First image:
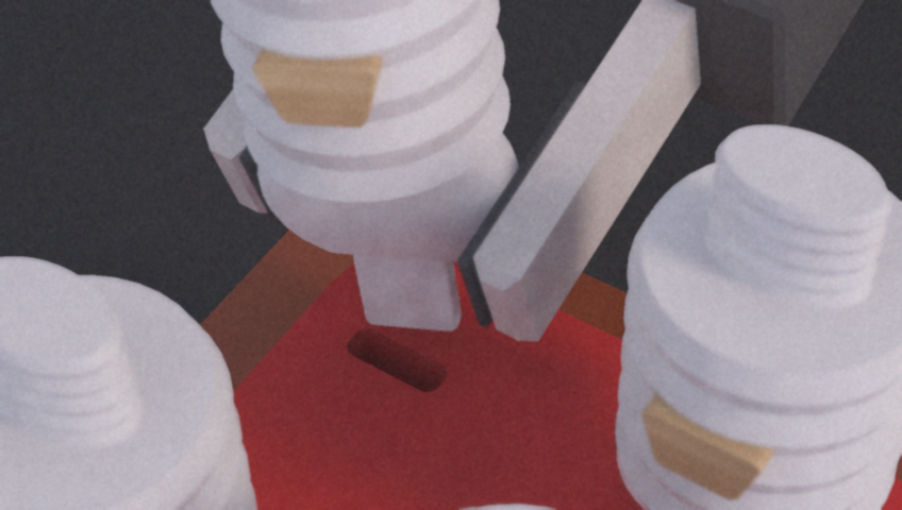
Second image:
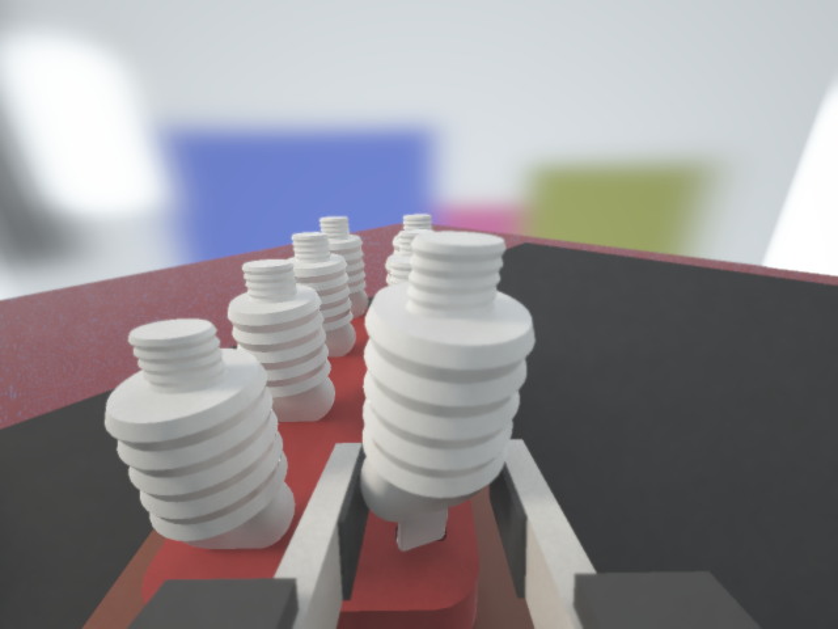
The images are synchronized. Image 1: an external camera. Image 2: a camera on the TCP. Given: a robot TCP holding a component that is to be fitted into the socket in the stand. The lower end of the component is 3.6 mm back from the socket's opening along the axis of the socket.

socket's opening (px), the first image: [396, 359]
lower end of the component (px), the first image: [413, 319]
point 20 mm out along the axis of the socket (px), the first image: [387, 256]
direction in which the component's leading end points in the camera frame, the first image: [0.11, 0.71, 0.70]
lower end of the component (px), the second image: [420, 539]
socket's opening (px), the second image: [420, 532]
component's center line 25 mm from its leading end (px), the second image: [430, 466]
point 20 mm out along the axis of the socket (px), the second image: [418, 476]
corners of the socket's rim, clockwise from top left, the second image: [395, 524], [445, 523], [447, 541], [394, 541]
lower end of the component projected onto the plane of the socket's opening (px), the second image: [420, 548]
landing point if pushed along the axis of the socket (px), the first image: [415, 336]

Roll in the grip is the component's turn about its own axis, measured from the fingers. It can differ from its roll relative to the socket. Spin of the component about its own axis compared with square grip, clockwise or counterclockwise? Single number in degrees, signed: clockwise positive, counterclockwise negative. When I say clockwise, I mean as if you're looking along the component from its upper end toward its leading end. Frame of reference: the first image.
-21

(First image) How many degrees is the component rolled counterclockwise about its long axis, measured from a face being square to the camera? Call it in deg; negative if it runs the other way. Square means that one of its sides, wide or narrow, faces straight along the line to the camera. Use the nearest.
-21

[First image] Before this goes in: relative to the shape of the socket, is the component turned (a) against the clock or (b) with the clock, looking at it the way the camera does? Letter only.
a

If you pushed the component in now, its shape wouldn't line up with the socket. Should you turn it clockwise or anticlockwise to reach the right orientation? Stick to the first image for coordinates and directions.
Turn it clockwise.

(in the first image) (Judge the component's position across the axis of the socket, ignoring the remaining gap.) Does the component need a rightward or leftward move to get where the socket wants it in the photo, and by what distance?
Leftward, 3 mm

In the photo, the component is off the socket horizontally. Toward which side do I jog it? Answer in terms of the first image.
The left side

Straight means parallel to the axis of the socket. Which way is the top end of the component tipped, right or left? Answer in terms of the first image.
It's tipped left.

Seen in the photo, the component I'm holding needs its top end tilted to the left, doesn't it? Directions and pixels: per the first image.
No

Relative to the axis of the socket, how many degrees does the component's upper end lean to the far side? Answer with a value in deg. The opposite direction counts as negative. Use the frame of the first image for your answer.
5

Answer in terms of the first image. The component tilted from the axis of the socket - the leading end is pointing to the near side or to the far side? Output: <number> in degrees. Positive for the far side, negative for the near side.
-5

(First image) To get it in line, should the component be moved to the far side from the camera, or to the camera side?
To the camera side, 3 mm.

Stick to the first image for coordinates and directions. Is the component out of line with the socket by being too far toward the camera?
No
